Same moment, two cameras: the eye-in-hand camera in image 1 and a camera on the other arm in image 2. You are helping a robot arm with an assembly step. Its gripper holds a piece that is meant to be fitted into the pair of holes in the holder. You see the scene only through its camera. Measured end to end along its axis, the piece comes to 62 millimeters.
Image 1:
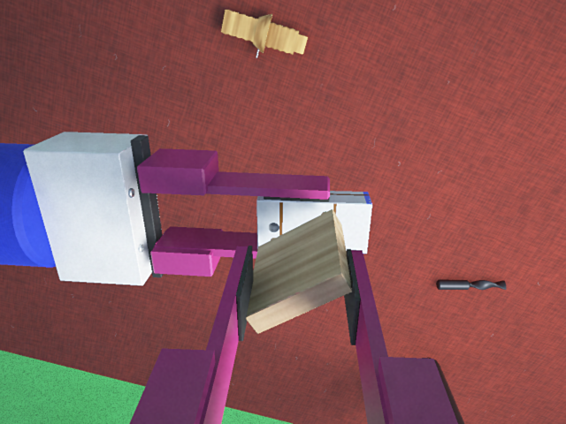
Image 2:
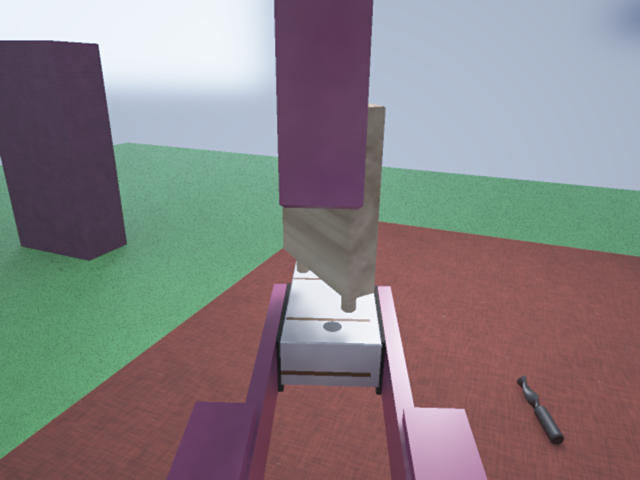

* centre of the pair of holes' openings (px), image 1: (302, 228)
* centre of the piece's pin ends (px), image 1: (299, 228)
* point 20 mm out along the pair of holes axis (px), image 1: (302, 247)
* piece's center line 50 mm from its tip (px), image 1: (297, 285)
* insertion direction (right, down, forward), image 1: [0.04, -0.44, 0.90]
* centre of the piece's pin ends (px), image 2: (323, 289)
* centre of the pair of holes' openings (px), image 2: (332, 301)
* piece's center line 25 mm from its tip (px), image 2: (325, 220)
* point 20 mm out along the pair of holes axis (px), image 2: (334, 249)
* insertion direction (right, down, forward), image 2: [-0.02, 0.92, 0.39]
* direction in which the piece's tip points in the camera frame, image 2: [-0.02, 0.92, 0.39]
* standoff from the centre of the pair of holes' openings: 5.7 mm
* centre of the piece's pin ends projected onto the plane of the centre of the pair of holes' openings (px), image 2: (323, 303)
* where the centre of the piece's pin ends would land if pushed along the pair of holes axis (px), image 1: (299, 223)
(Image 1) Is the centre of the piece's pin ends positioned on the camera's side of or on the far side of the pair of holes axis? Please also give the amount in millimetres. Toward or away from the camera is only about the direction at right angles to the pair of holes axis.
camera's side, 3.1 mm
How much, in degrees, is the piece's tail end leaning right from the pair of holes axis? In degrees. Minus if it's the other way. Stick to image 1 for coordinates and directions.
0.0
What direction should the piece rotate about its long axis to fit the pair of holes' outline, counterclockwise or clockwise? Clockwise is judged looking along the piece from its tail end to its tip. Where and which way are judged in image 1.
clockwise
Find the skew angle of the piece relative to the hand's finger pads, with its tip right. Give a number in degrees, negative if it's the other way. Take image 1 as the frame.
0.0
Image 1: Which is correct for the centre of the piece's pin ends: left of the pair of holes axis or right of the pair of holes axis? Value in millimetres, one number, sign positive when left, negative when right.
1.4
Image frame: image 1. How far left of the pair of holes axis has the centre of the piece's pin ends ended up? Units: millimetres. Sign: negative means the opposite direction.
1.4
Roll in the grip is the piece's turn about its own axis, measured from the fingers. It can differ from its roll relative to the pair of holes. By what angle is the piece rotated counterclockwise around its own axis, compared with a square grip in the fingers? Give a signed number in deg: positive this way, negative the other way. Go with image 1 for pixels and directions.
31.6
